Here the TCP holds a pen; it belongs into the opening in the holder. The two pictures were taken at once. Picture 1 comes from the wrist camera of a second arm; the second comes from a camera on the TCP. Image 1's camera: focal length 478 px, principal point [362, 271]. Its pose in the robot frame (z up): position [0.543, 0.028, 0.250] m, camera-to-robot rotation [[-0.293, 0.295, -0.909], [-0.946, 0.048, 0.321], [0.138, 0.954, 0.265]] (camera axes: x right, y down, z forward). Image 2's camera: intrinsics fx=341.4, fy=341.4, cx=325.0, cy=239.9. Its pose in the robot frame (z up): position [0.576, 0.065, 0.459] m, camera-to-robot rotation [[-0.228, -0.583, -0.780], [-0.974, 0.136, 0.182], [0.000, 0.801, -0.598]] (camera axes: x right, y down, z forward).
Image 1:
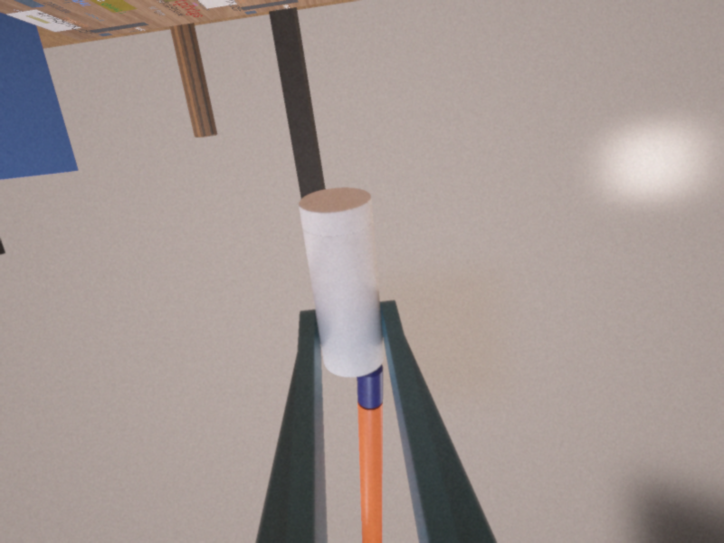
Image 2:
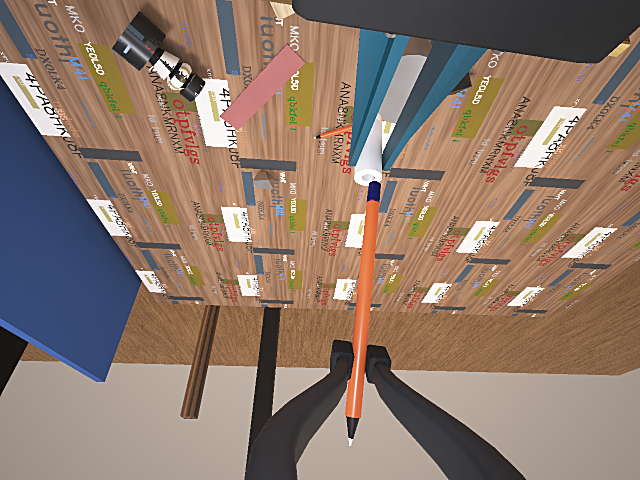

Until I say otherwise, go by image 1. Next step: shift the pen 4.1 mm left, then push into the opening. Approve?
No. Tilt the pen's rear end 4° right and 3° to the near side, pivoting on its leading end. Then make that move, and slide it straight in.
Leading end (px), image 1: [369, 365]
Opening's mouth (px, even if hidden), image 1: [353, 356]
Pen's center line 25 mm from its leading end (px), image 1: [370, 427]
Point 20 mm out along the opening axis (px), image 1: [360, 411]
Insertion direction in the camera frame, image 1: [-0.09, -0.88, -0.47]
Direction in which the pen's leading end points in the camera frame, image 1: [-0.02, -0.86, -0.52]
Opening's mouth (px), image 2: [368, 177]
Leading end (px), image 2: [374, 183]
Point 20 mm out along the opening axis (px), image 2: [367, 206]
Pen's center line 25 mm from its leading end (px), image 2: [371, 221]
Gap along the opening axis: 3.5 mm
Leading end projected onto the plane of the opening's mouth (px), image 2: [374, 178]
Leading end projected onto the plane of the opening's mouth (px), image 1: [368, 355]
